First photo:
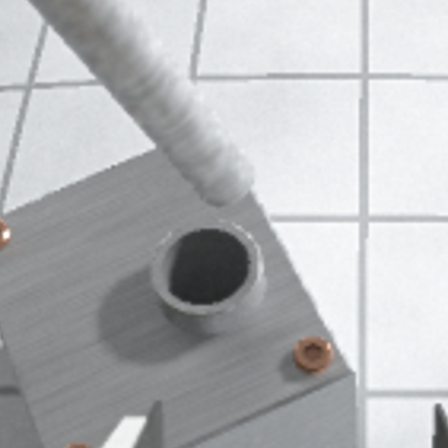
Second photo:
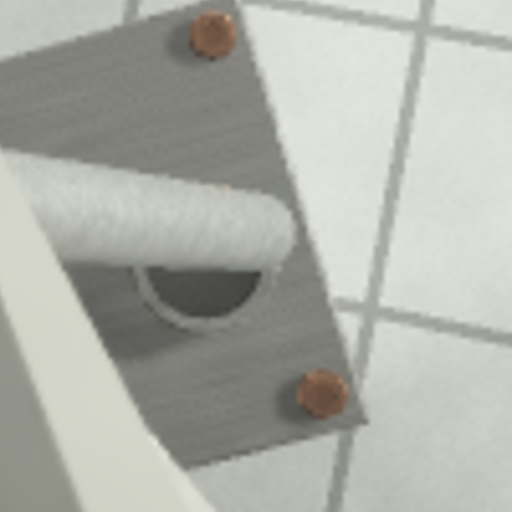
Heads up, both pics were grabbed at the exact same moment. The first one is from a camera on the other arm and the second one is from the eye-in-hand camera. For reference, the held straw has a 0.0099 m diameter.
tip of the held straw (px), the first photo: [226, 180]
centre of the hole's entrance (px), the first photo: [205, 266]
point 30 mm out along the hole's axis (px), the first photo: [178, 161]
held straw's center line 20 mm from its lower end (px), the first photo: [170, 111]
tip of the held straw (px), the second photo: [256, 232]
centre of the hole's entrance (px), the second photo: [203, 260]
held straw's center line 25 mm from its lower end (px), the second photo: [197, 225]
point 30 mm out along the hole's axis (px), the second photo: [206, 255]
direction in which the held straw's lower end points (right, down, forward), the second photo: [0.48, 0.11, 0.87]
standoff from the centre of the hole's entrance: 19.0 mm
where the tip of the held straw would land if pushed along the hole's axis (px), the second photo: [251, 237]
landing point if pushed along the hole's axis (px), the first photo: [239, 244]
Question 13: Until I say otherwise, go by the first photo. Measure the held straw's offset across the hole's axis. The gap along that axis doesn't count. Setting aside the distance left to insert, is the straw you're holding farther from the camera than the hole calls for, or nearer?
Farther
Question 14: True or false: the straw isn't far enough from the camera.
False
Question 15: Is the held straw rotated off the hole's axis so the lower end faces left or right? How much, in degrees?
18 degrees right
